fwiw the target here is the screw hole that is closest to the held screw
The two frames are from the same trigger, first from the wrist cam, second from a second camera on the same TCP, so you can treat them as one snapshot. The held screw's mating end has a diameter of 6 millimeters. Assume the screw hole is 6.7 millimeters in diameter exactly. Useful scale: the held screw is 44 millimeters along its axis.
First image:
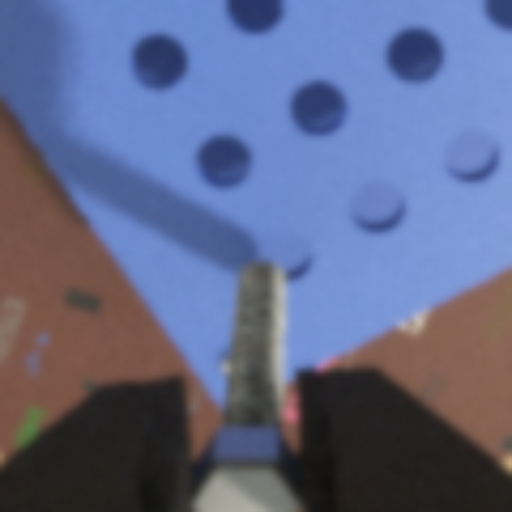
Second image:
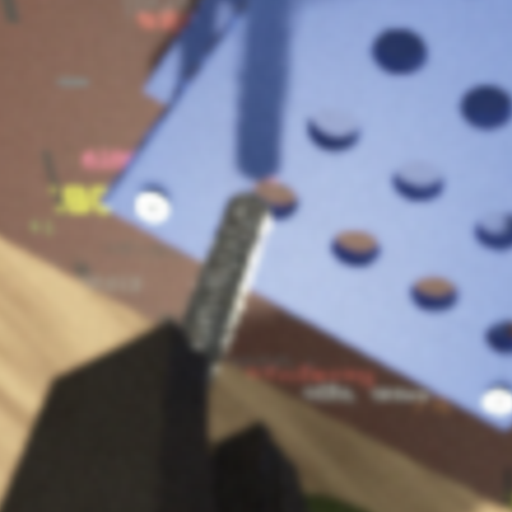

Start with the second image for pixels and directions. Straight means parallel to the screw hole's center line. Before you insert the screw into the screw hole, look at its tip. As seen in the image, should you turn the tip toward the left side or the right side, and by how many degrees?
The left side, 4 degrees
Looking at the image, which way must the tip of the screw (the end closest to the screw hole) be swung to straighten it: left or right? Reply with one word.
left
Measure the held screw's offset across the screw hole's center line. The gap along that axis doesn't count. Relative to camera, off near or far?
Near
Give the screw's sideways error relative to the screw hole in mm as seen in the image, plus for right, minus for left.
-2.8 mm
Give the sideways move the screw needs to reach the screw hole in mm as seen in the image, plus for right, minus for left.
+2.8 mm
